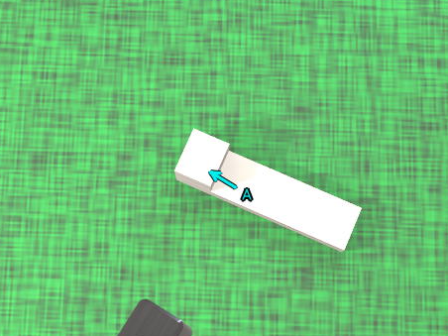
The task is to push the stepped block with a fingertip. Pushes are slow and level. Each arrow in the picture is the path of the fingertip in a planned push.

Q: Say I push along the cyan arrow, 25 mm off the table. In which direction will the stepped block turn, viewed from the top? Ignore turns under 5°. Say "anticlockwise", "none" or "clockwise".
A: none
